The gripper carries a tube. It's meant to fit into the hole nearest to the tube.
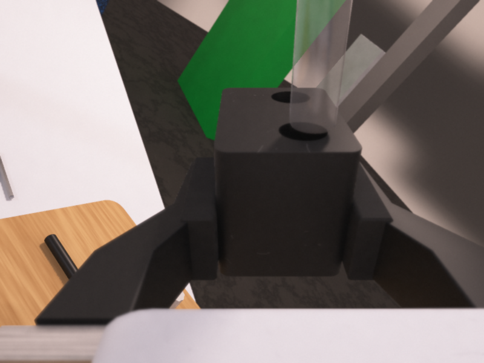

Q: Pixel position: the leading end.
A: [311, 125]
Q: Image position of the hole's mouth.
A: [303, 130]
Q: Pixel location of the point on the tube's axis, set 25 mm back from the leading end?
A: [323, 9]
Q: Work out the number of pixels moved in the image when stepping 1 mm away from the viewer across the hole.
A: 1.6
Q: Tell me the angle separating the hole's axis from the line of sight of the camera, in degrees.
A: 68°
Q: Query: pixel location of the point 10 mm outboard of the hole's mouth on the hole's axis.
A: [306, 89]
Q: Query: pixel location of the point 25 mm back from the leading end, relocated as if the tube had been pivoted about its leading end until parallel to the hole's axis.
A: [323, 9]
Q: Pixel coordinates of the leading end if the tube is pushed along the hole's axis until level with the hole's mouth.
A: [311, 131]
